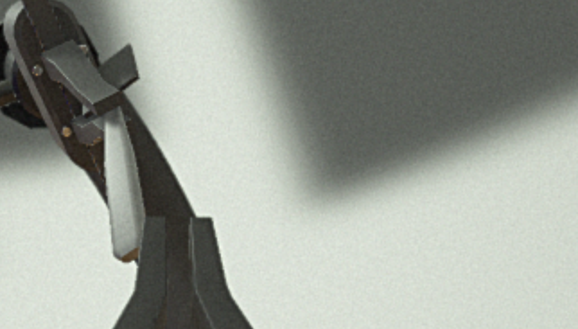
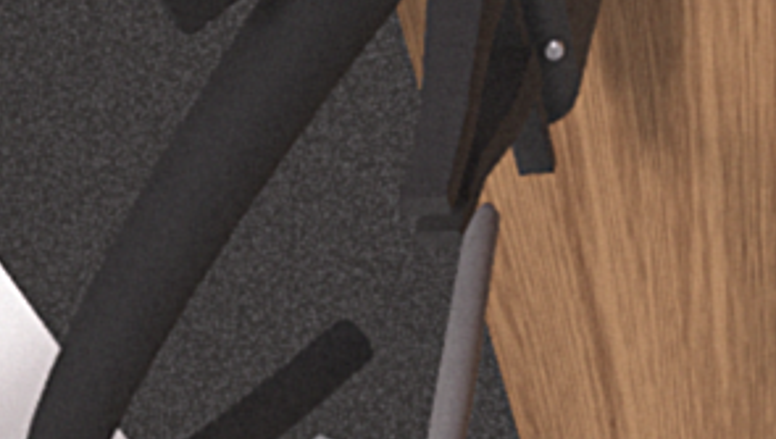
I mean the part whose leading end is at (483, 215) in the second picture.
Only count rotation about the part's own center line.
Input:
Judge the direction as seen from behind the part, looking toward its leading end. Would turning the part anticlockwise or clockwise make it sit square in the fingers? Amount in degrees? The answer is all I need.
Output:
Anticlockwise, 16.6°
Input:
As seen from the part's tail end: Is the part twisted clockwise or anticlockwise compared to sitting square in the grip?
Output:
Clockwise
